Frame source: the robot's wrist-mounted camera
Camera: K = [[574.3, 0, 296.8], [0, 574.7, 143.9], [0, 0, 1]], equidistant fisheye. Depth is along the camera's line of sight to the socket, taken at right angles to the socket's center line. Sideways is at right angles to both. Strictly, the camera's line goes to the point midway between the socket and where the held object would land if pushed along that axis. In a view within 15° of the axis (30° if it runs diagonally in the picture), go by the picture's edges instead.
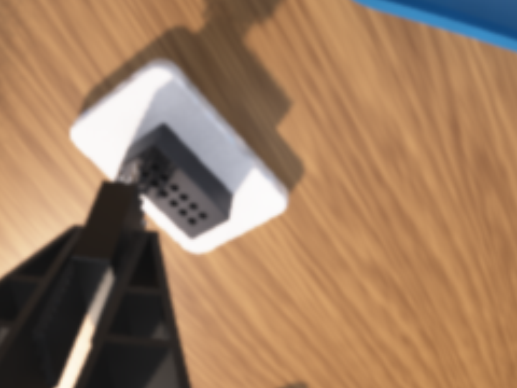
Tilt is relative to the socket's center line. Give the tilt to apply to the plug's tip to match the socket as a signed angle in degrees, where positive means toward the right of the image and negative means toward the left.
+2°

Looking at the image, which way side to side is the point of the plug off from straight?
Left

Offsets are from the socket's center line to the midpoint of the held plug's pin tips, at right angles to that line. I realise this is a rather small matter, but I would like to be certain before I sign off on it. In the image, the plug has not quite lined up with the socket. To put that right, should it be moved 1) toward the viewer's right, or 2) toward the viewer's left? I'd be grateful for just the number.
1

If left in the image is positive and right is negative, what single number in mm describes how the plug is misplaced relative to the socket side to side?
+9 mm

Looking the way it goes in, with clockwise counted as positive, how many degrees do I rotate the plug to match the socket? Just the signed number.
-39

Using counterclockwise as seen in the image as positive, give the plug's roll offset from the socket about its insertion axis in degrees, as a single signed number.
-39
